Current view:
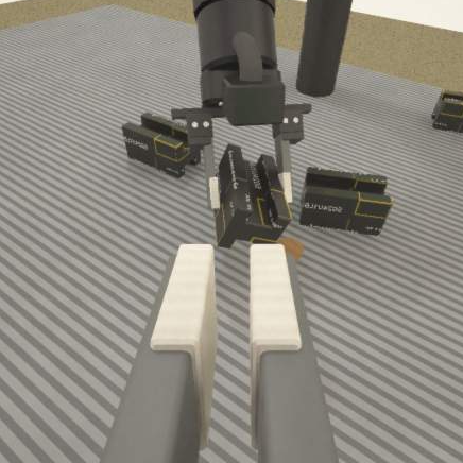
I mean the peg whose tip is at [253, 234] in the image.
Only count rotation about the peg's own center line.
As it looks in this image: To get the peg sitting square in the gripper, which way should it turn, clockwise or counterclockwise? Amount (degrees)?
counterclockwise, 20 degrees
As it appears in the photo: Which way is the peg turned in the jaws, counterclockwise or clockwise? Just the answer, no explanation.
clockwise
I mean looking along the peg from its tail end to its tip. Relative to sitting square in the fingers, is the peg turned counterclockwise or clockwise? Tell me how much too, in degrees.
counterclockwise, 20 degrees
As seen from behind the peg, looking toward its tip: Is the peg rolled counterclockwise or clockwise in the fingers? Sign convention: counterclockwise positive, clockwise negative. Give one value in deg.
20
